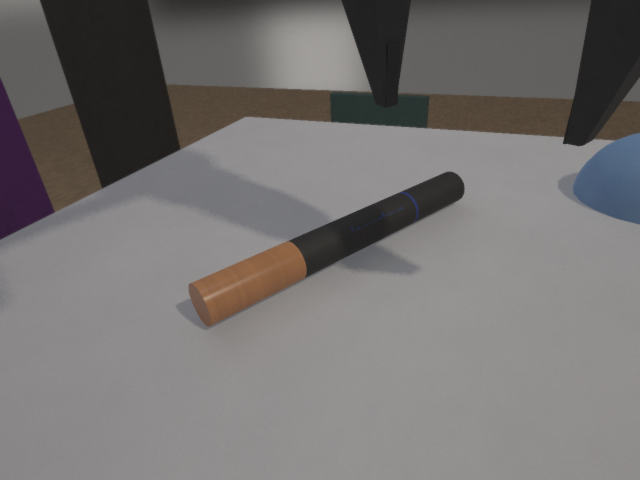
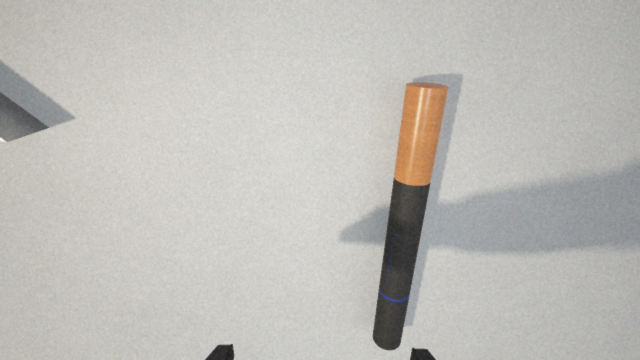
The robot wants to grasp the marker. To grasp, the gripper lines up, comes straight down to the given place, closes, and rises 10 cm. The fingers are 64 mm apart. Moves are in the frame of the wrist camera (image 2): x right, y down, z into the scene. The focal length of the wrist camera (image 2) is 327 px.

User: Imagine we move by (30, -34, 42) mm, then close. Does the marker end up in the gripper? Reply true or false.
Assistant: true
